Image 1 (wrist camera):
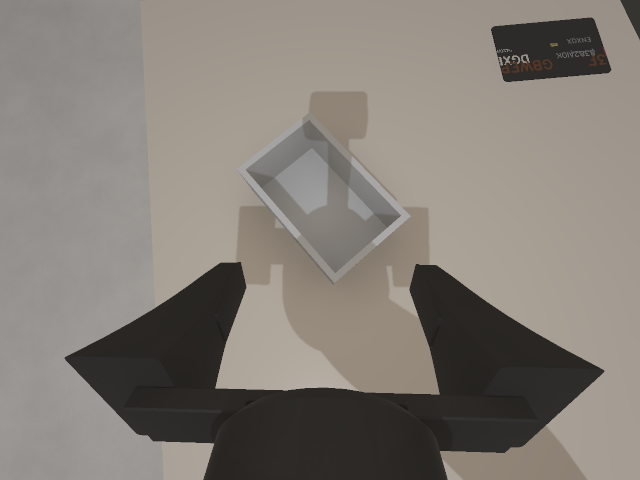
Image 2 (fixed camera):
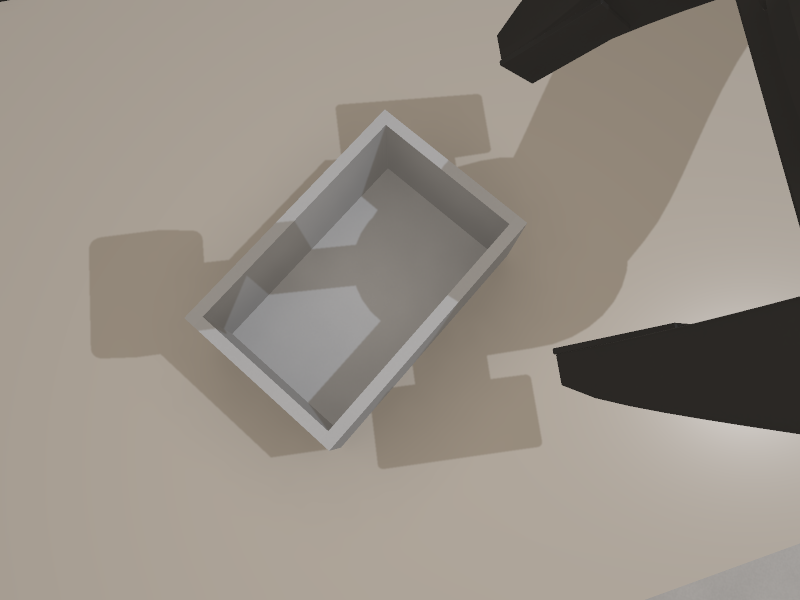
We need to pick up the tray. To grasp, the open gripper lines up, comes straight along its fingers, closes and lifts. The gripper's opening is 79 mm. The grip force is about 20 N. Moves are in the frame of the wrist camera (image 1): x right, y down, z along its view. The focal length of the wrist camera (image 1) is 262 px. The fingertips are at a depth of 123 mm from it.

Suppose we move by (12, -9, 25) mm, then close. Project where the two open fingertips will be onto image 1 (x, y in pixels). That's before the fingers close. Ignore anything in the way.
(276, 253) and (416, 255)

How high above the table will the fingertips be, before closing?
40 mm

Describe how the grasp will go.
It slips out of the fingers as they lift.
